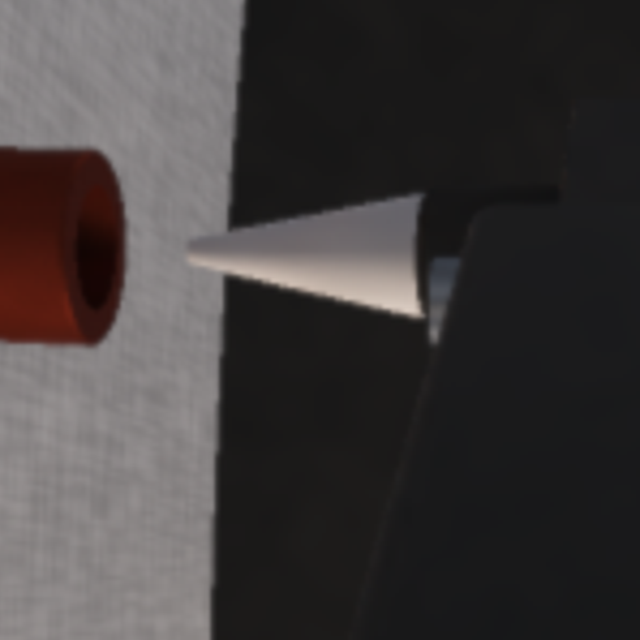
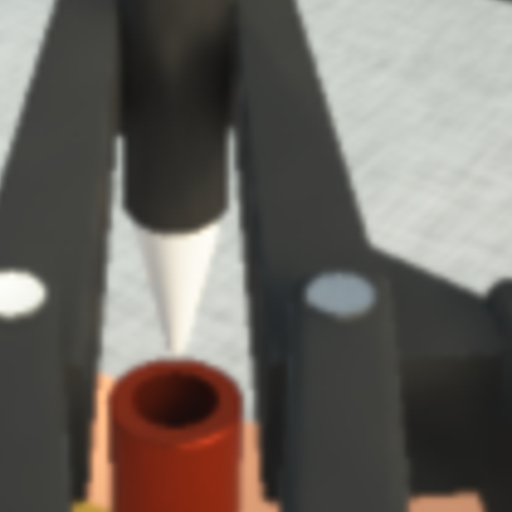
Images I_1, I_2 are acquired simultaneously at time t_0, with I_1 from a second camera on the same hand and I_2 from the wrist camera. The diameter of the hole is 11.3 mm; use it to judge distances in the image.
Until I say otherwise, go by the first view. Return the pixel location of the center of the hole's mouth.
[97, 247]
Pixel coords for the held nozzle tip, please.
[190, 250]
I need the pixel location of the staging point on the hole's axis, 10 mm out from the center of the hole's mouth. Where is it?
[202, 251]
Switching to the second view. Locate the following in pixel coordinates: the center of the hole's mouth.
[175, 399]
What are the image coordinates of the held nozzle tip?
[175, 348]
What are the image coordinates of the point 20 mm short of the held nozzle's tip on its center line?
[175, 218]
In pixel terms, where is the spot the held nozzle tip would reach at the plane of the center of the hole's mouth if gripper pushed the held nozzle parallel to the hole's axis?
[175, 399]
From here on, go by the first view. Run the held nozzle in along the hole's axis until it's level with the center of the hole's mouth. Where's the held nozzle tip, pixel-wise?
[97, 248]
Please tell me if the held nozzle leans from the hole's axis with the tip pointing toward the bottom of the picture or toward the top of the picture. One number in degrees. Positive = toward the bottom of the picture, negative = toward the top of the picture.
0
